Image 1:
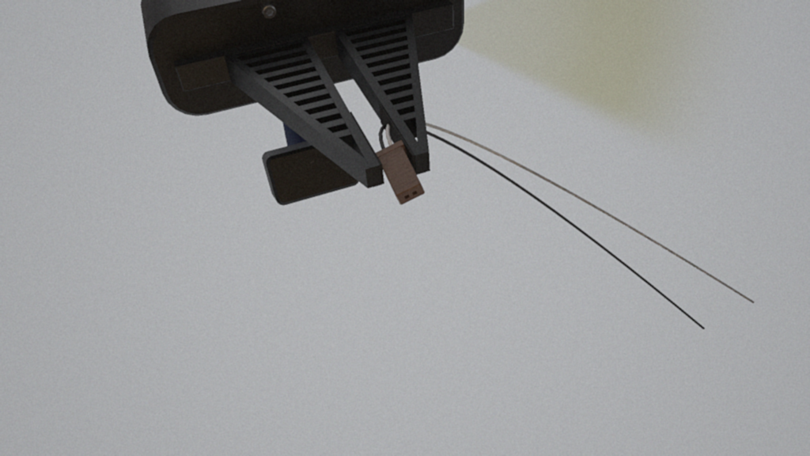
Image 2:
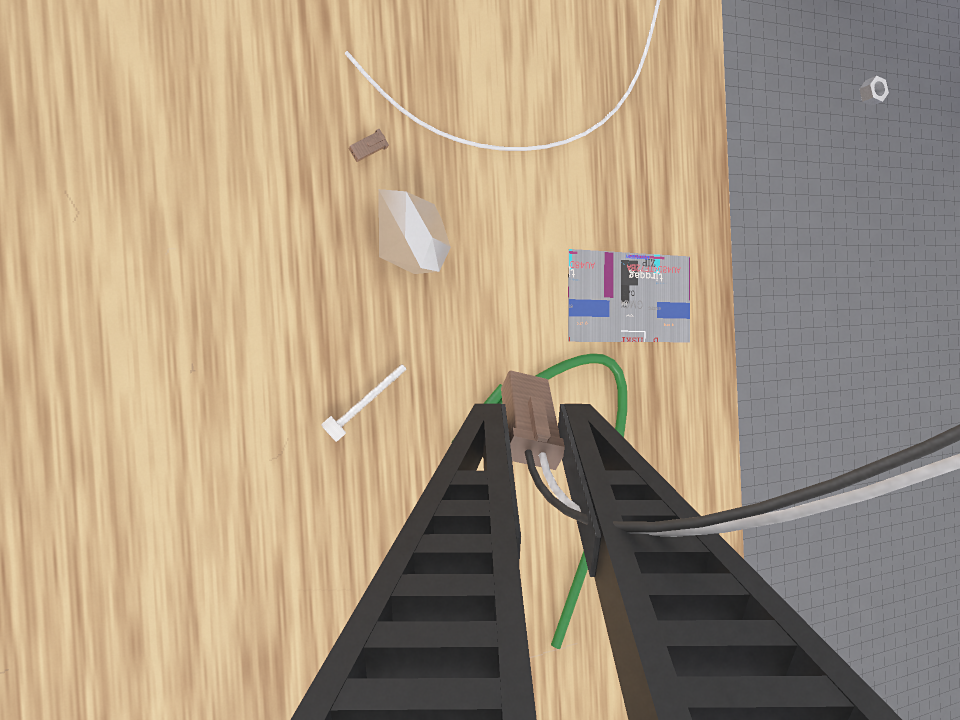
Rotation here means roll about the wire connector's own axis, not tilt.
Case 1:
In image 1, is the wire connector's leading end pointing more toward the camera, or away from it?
Toward

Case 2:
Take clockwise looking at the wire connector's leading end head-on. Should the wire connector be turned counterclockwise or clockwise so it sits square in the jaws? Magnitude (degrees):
Clockwise, 16.7°

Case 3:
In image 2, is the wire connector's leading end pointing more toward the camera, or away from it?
Away
